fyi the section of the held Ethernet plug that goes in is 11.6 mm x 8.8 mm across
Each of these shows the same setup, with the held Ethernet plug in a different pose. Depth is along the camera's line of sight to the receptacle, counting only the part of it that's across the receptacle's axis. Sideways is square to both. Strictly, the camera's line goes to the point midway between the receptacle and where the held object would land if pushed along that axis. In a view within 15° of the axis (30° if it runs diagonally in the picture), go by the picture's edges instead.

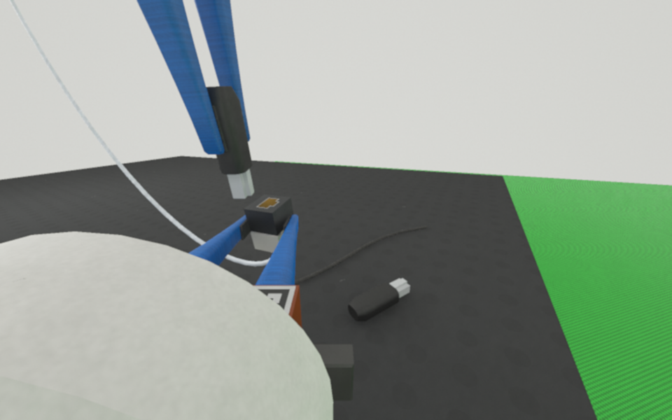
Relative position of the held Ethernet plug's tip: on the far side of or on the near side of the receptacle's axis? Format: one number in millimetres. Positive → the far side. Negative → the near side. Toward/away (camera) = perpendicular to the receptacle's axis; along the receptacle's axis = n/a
-4

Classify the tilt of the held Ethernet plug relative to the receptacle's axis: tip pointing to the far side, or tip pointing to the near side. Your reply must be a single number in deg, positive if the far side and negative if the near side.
2
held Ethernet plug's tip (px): [243, 194]
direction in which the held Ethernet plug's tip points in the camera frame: [0.01, 0.87, 0.50]

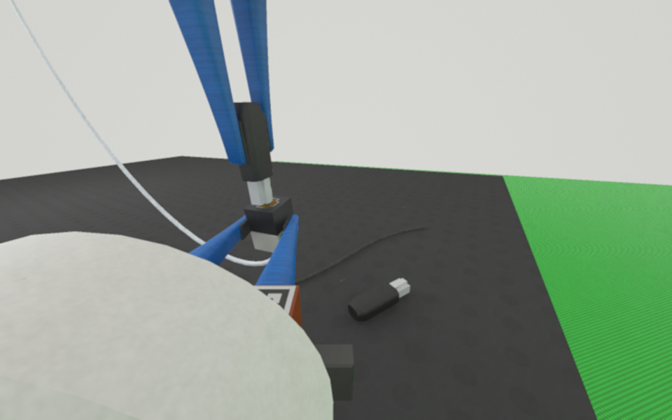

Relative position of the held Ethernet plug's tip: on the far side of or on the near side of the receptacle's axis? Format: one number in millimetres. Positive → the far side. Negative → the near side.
-3

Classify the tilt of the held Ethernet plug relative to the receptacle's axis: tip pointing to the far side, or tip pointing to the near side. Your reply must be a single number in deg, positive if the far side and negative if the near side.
-3
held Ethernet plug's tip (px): [262, 201]
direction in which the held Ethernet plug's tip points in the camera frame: [0.03, 0.91, 0.42]

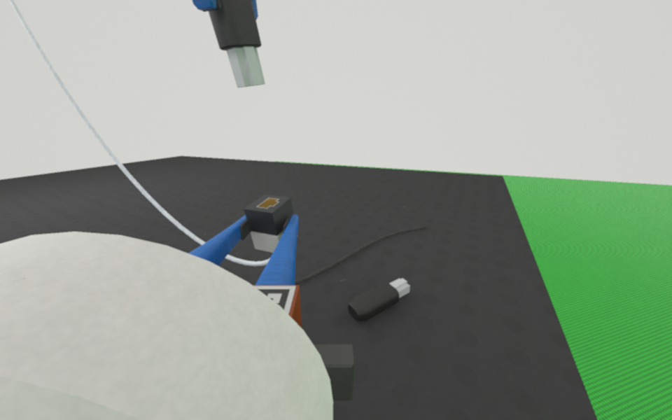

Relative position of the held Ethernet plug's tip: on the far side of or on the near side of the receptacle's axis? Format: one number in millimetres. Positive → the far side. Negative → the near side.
-3

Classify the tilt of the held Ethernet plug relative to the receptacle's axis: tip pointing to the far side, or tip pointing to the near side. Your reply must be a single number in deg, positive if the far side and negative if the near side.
1
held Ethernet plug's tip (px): [251, 86]
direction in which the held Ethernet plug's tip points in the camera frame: [0.11, 0.85, 0.52]

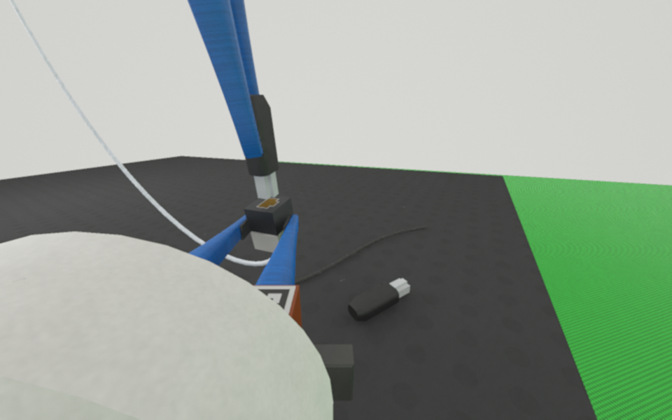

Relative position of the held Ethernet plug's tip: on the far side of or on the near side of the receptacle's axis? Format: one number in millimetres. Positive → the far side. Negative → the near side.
-1

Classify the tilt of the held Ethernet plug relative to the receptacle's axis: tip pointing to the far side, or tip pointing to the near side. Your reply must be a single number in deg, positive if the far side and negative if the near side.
2
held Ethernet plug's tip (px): [268, 194]
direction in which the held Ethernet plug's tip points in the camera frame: [0.01, 0.87, 0.50]

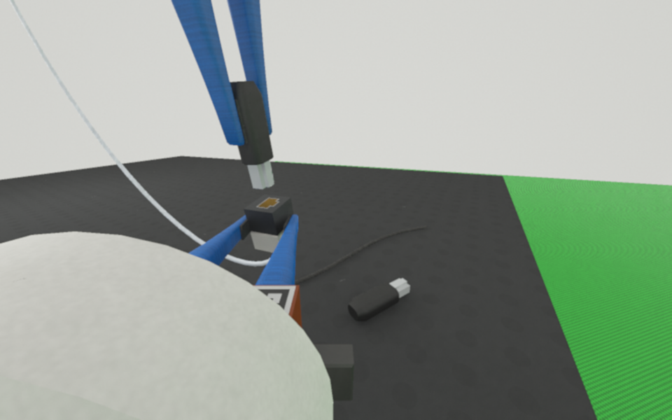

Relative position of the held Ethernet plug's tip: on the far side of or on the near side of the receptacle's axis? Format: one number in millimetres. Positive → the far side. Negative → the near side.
0

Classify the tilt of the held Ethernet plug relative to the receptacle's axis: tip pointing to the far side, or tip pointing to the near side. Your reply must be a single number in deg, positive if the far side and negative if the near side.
0
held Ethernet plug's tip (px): [264, 185]
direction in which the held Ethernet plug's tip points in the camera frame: [0.06, 0.88, 0.48]

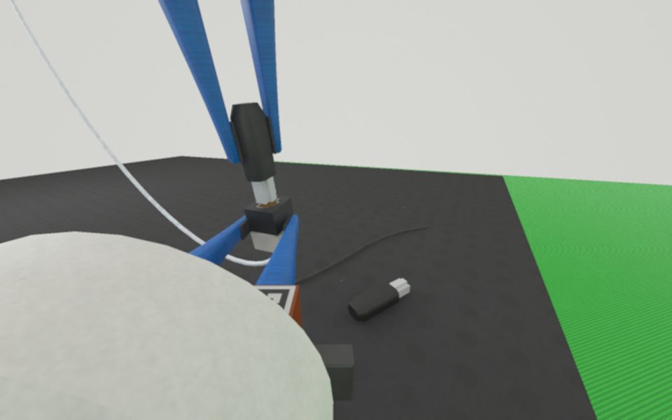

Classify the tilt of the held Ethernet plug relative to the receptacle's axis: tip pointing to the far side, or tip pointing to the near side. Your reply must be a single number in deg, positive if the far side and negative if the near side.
0
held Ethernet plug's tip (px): [267, 199]
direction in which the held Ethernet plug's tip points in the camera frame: [0.06, 0.88, 0.48]

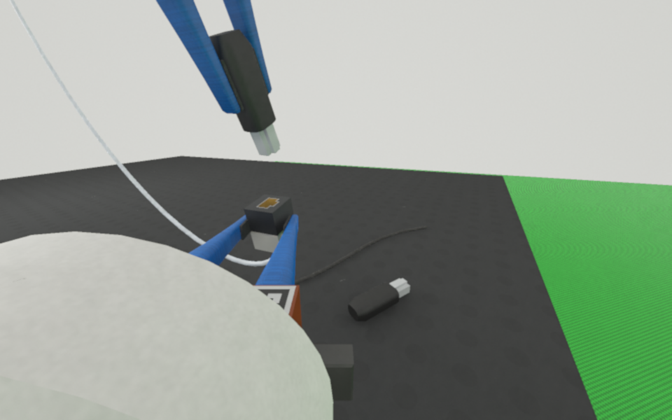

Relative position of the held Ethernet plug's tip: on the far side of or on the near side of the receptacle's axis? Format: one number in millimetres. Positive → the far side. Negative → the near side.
2

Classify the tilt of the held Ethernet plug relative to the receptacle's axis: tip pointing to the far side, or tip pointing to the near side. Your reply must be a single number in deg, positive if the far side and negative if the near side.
13
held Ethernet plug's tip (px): [270, 150]
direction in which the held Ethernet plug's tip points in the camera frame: [0.15, 0.71, 0.69]

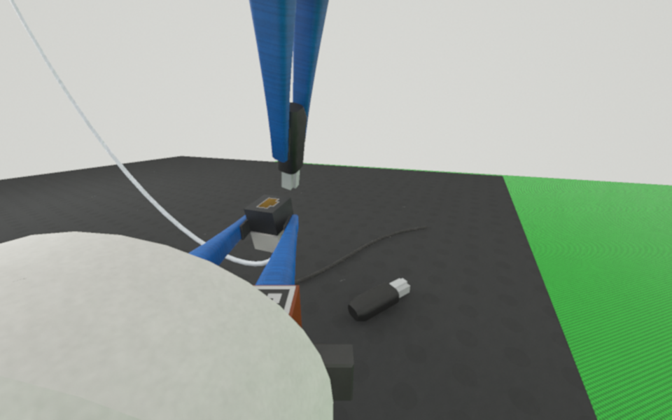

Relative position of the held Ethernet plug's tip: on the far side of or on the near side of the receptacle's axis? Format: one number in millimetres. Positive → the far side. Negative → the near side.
20

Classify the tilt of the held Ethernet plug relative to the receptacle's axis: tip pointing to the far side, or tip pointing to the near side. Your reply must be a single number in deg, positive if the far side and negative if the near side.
20
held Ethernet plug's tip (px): [290, 184]
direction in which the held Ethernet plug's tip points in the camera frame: [-0.17, 0.69, 0.70]
